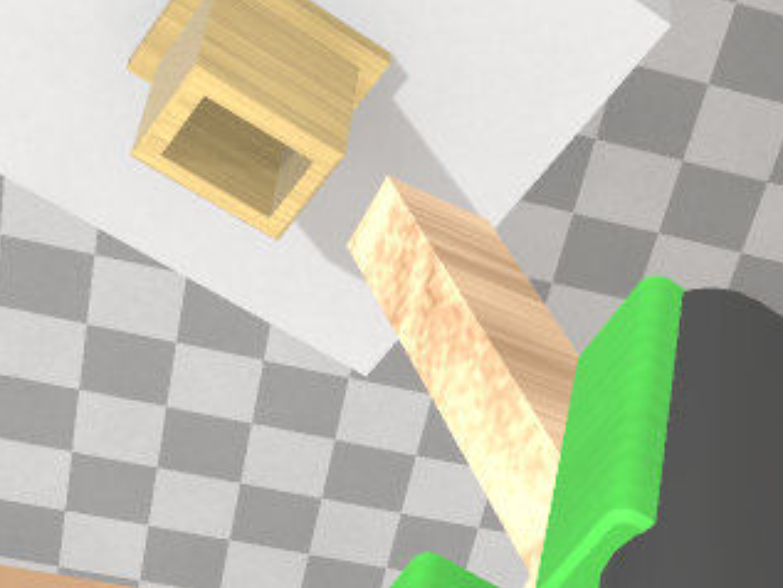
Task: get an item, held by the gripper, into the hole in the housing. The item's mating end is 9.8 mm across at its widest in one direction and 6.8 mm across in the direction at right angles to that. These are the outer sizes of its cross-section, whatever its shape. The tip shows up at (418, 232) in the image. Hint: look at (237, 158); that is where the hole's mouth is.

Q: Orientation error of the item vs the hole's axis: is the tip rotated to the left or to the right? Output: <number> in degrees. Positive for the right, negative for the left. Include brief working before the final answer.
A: Tip at (418, 232)
30 mm back along its center line: (539, 429)
If it were straight, that would be at (393, 471)
The difference has a component of 134.7 px to the right
At about 14.17 px/mm, that's 134.7 / 14.17 = 9.5 mm
Its back end leans asin(9.5 / 30) = 18° that way, so its tip points to the left
Answer: -18

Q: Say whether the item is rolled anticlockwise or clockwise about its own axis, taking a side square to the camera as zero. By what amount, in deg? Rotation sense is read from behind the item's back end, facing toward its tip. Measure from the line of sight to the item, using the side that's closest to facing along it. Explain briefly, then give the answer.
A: Across its tip, its midline runs from (398, 266) to (439, 198)
Square to the camera, that would run from (382, 253) to (454, 211)
So it's rolled about 32° anticlockwise
Answer: Anticlockwise, 32 deg

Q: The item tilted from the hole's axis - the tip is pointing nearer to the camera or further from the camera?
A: Further

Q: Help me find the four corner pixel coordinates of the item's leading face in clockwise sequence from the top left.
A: (387, 175), (488, 220), (448, 286), (346, 245)

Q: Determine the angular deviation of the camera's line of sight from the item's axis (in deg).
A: 32 deg

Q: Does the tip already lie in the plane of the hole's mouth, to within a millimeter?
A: No

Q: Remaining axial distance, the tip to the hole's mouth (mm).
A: 10.9 mm

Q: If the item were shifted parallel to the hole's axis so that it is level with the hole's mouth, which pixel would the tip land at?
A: (426, 160)

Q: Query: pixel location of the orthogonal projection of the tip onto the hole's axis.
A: (221, 231)

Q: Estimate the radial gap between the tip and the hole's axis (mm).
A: 15.8 mm
